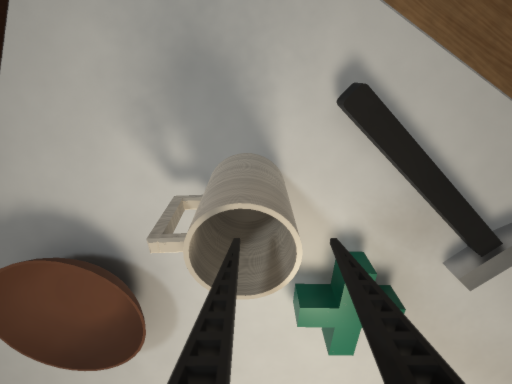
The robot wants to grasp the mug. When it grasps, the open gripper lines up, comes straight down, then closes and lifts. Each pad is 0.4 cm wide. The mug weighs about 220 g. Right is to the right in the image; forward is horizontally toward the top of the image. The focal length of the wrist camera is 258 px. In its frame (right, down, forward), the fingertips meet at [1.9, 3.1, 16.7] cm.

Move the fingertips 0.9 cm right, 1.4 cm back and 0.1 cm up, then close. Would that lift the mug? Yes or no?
Yes
